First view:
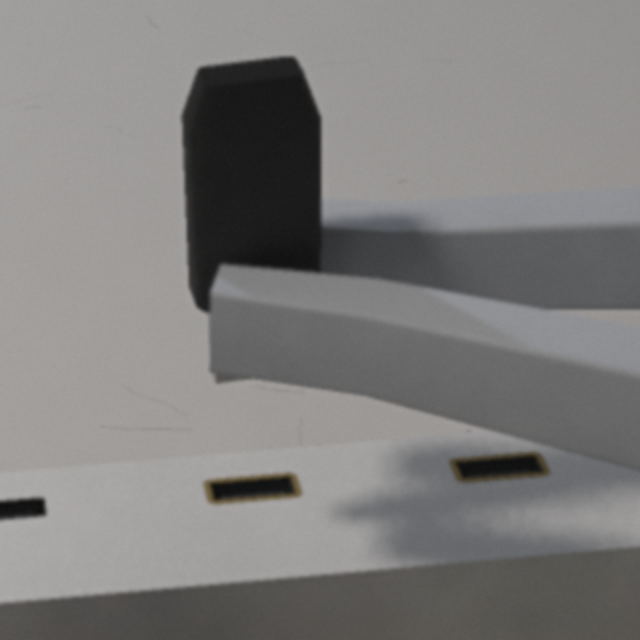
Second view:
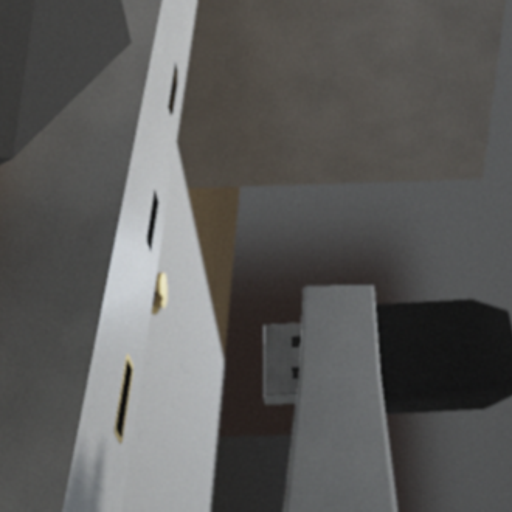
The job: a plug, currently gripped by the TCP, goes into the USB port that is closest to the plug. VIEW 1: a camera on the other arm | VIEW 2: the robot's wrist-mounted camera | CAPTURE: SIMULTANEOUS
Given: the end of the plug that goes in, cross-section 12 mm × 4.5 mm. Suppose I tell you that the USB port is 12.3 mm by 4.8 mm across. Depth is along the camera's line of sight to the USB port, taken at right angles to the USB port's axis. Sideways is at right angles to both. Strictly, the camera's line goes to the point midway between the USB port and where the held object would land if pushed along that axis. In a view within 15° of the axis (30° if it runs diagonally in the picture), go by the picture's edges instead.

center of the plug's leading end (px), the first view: (255, 371)
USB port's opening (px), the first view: (252, 488)
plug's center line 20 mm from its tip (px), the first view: (253, 237)
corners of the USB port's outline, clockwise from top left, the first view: (208, 482), (290, 475), (296, 494), (213, 501)
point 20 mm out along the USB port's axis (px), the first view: (255, 372)
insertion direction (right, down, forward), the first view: [0.05, 0.79, 0.61]
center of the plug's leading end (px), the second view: (264, 364)
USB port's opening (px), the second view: (124, 397)
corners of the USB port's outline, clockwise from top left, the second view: (126, 358), (132, 369), (121, 438), (115, 429)
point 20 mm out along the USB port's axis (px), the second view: (235, 395)
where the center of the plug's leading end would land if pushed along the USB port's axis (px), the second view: (114, 367)
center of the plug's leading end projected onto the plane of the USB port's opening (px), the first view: (252, 525)

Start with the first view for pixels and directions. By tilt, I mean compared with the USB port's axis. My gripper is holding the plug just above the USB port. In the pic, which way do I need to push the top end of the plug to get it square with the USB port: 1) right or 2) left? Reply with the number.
1

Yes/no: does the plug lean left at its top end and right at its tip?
yes

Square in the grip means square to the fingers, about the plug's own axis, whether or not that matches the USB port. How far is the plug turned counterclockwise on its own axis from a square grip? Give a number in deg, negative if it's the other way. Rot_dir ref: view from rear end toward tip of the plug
20.6

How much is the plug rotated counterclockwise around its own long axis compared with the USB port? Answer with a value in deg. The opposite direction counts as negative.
1.8

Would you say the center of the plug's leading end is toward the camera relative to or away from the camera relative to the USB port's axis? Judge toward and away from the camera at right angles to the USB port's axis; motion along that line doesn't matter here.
toward

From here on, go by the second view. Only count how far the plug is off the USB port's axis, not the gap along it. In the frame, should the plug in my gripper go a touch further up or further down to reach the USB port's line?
down

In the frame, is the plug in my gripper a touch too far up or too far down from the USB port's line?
up

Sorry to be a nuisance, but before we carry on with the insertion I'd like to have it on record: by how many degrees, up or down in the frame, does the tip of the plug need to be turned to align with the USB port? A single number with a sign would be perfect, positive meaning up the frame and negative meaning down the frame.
+1.6°
